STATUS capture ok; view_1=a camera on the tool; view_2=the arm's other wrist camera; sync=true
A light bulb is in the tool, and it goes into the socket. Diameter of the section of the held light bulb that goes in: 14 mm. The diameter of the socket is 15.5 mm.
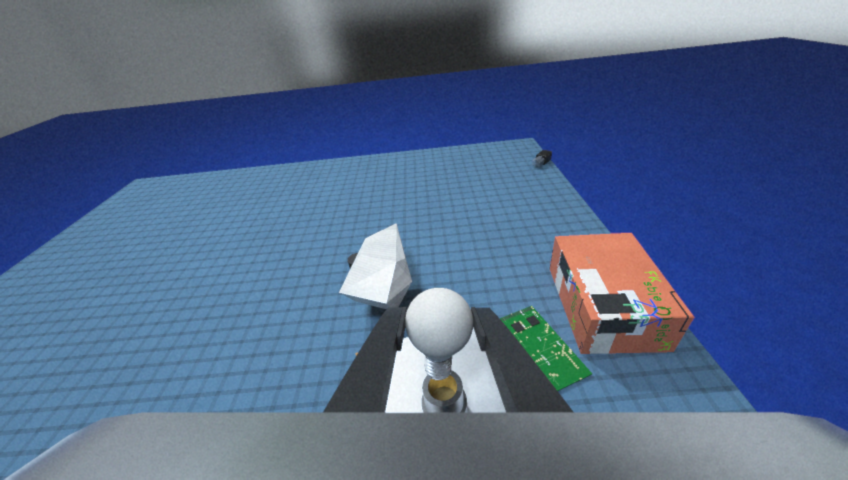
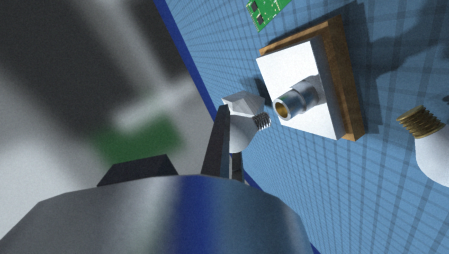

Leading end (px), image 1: [438, 369]
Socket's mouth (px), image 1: [442, 386]
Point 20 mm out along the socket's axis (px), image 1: [439, 364]
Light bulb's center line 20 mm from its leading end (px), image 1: [438, 341]
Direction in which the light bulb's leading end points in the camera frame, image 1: [0.00, 0.86, 0.50]
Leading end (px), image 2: [267, 118]
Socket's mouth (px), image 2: [281, 110]
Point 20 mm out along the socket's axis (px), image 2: [262, 122]
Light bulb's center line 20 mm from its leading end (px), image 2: [246, 127]
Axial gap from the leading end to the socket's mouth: 13.6 mm
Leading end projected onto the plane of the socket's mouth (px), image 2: [280, 110]
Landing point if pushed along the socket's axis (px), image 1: [439, 383]
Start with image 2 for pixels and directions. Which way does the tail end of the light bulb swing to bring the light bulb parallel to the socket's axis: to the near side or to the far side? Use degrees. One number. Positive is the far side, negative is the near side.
-2.8
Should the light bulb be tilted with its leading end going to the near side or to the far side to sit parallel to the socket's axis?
Far side
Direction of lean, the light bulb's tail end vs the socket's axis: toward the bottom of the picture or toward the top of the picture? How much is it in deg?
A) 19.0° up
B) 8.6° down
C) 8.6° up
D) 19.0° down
C
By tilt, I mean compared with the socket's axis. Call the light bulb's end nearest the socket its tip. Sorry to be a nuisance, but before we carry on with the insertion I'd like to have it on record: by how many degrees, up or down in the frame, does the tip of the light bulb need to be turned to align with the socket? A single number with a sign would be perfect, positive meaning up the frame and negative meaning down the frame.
+8.6°
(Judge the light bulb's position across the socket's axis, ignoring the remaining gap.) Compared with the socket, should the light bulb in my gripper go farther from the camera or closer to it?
It should go closer to the camera.
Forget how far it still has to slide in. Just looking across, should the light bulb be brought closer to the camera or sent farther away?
closer
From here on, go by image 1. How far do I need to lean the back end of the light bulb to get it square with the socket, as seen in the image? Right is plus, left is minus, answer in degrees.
-5.6°
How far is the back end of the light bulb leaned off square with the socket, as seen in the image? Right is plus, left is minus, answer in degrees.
5.6°
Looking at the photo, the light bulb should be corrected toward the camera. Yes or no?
Yes
